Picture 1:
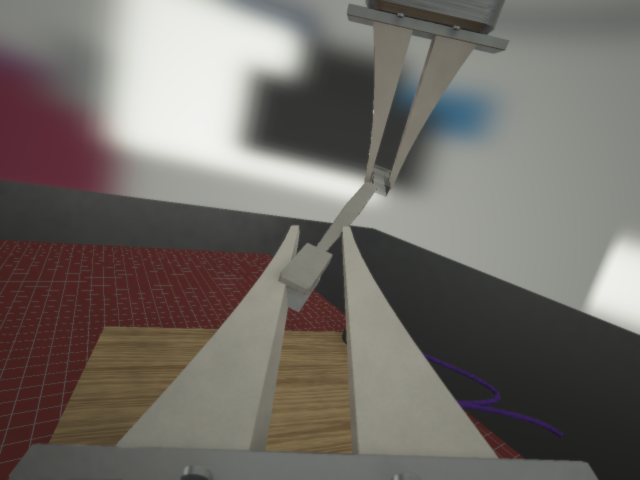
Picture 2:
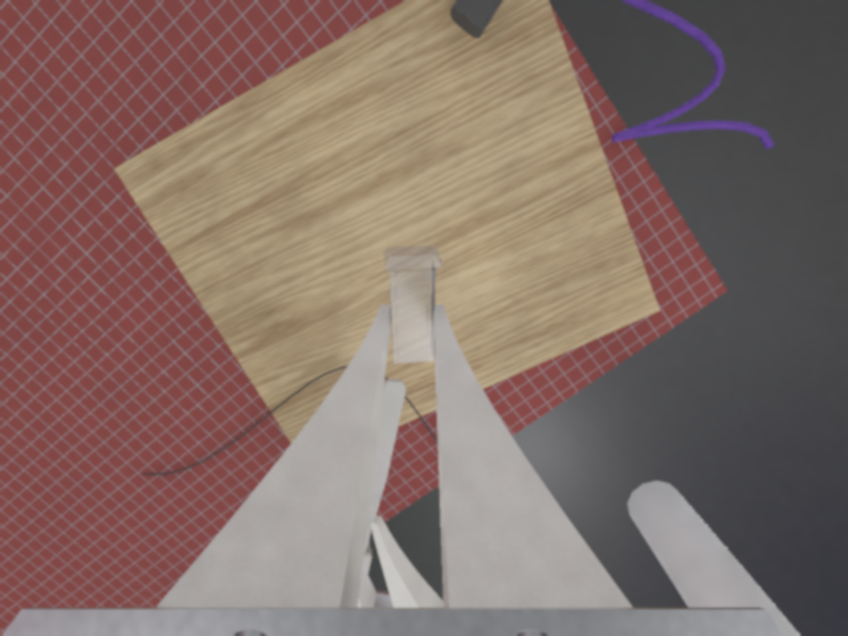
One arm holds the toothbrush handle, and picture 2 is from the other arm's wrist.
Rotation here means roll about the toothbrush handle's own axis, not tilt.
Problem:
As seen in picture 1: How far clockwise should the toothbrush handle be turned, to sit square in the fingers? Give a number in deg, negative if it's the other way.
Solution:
-18

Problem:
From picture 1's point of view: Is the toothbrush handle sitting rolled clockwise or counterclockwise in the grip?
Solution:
Clockwise

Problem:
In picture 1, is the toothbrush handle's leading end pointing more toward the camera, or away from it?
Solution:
Away

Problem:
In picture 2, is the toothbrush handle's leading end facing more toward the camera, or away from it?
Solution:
Toward

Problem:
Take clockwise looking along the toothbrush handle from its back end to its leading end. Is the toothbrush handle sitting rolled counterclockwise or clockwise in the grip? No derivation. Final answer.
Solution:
Clockwise
